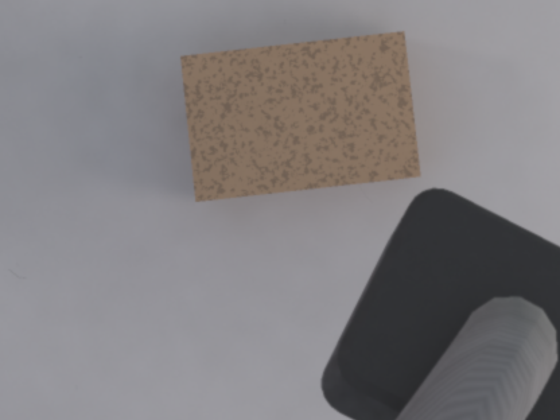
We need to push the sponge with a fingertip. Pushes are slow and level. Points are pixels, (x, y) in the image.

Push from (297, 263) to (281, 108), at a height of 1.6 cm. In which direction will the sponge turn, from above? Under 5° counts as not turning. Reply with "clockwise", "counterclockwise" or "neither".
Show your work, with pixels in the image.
In the image, it goes mostly up.
The center of mass is at (302, 117).
The push's line passes left of the center of mass.
Pushing up, left of the center of mass, turns it clockwise.
Answer: clockwise
